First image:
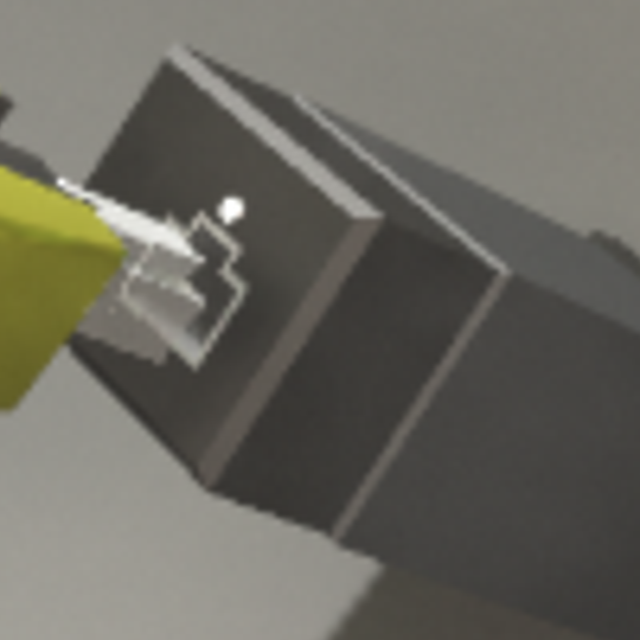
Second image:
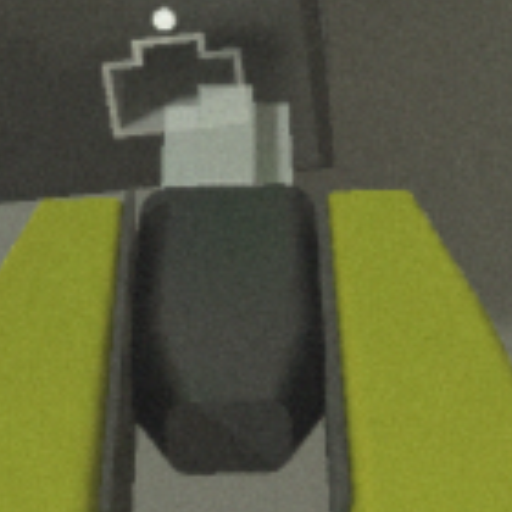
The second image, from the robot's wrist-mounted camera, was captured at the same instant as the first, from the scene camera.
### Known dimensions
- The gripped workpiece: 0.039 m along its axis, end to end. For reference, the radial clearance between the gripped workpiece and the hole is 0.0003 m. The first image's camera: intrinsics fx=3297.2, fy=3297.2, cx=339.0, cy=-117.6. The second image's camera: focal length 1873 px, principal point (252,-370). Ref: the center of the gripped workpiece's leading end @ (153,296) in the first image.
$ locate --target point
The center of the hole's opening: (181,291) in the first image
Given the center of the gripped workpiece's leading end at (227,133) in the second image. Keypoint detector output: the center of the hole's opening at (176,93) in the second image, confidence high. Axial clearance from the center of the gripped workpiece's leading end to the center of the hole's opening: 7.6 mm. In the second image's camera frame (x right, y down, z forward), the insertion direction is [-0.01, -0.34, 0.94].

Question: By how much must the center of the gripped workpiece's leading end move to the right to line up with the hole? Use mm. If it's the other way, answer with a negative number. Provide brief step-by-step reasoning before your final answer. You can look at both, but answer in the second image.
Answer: Tip at (227,133), hole at (176,93)
Gap along the axis ≈ 7.6 mm
Pushed straight in, it lands at (227,87)
Its miss has a component of 51.7 px to the right
Scale that way ≈ 10.07 px/mm
Offset = 51.7 / 10.07 = 5.1 mm
Answer: -5.1
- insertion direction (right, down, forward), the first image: [0.64, 0.36, 0.68]
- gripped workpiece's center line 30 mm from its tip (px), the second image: (228,356)
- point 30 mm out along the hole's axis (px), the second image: (167,298)
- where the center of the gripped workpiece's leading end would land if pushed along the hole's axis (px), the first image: (211,320)
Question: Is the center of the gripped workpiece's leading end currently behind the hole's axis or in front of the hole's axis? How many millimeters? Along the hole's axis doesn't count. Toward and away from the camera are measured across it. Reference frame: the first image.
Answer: in front, 5.0 mm
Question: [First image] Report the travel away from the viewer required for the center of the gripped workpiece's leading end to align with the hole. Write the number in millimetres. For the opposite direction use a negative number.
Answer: 5.0
